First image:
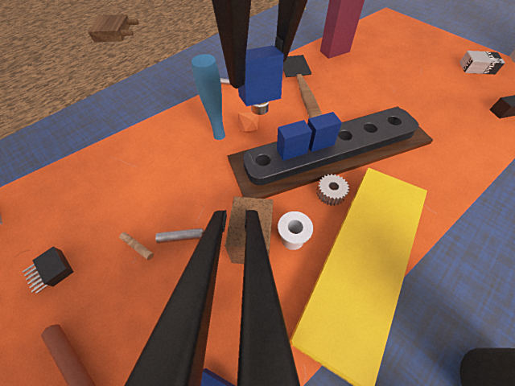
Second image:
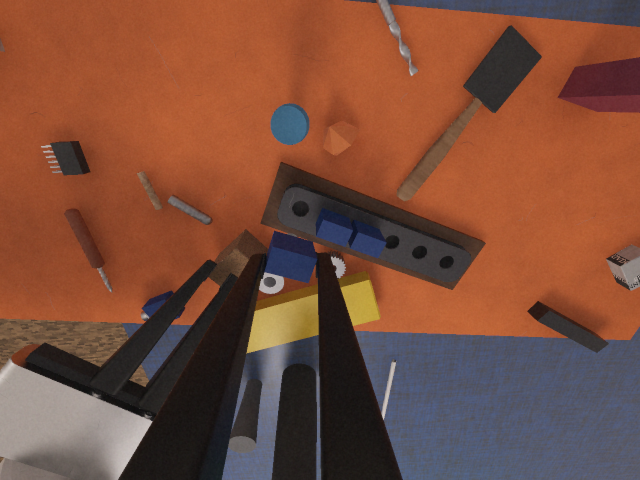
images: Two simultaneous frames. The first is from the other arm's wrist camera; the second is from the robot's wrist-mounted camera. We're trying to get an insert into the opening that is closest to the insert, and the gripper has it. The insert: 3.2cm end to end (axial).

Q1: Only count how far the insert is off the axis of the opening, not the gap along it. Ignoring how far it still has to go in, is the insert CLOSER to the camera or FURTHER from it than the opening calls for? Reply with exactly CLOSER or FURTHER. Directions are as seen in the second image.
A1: FURTHER
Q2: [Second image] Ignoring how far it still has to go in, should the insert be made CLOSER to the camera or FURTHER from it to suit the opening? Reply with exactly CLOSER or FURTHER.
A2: CLOSER
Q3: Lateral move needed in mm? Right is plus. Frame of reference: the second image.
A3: 3.9 mm
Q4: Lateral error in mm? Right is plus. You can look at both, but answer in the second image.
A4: -3.9 mm
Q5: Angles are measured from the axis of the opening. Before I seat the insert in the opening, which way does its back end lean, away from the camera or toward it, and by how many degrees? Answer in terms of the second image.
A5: Toward the camera, by 6 degrees.
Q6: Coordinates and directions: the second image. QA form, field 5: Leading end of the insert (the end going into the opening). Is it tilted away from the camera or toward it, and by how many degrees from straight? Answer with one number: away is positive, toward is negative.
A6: 6°
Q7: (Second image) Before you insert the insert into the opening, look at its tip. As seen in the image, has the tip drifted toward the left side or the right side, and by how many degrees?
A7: The left side, 4 degrees
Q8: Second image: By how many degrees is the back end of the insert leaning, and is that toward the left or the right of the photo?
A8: 4°, toward the right.
